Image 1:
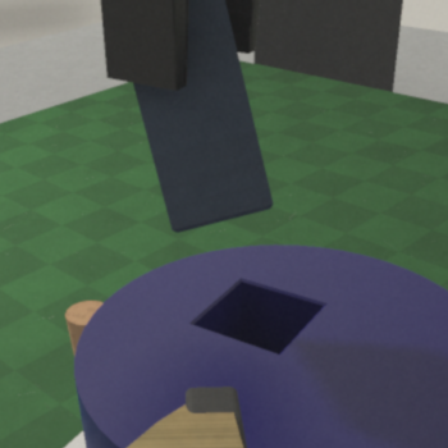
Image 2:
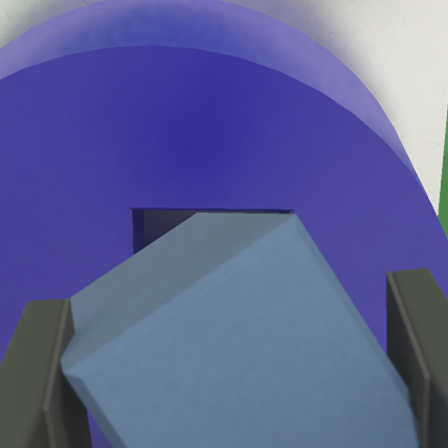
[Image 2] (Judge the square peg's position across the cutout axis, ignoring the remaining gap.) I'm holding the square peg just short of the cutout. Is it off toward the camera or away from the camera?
It's off toward the camera.
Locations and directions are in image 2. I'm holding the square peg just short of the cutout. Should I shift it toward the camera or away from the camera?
I should shift it away from the camera.
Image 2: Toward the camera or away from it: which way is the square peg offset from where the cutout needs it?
Toward
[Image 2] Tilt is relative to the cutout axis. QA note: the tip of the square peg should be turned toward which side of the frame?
Right
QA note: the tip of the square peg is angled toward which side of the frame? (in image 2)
Left
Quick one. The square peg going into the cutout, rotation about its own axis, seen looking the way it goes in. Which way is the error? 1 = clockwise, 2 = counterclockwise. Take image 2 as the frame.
2
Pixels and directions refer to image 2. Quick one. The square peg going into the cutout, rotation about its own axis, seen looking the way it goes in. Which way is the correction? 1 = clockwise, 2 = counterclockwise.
1
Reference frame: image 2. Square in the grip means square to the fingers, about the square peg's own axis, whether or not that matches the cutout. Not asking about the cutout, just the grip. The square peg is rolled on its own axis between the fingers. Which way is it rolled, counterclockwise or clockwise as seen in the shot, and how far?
Counterclockwise, 28.7°
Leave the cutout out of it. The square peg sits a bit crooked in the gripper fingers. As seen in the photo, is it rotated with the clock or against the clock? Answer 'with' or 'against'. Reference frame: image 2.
against
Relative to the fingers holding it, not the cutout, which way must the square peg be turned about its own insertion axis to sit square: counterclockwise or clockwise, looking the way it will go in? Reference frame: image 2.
Clockwise
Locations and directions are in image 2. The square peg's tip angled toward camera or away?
away
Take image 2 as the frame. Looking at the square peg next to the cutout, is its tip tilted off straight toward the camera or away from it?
Its tip is tilted off away from the camera.
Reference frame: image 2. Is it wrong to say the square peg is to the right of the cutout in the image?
Yes
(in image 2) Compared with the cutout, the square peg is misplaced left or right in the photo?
Left
